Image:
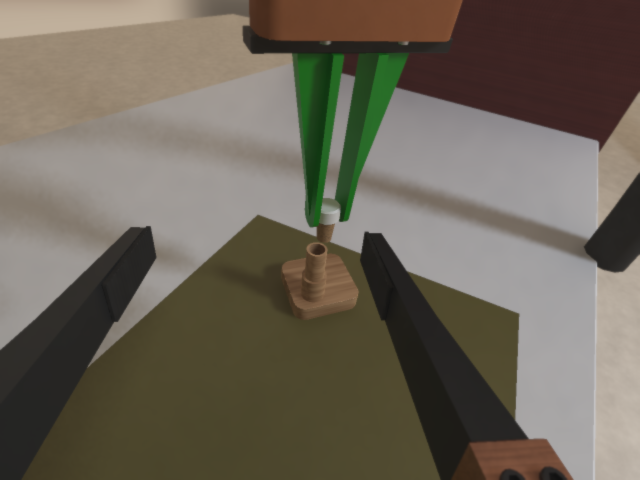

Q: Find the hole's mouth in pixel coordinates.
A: (317, 249)
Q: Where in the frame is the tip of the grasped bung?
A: (324, 237)
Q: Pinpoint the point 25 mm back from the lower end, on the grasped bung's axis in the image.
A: (327, 205)
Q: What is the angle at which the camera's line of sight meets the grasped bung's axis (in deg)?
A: 49.3 degrees
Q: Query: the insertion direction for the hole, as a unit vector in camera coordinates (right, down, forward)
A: [-0.08, 0.75, 0.65]
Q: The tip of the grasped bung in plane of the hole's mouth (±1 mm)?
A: no
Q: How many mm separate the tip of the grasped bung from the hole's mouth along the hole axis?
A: 19.4 mm
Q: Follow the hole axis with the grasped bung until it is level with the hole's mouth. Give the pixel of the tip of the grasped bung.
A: (321, 259)
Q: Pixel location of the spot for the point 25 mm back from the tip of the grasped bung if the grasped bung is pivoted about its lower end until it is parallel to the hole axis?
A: (327, 205)
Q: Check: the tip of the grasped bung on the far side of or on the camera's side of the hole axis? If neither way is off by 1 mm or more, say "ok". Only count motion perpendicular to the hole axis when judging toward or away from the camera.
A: camera's side
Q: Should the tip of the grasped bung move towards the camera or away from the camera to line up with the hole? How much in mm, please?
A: away, 9.8 mm
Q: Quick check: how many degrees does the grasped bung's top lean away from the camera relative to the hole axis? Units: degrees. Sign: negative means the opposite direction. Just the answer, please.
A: -0.5
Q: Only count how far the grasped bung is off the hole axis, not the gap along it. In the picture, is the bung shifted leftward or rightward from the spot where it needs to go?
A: It's shifted rightward.
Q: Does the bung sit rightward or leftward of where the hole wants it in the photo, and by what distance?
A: Rightward, 3.9 mm
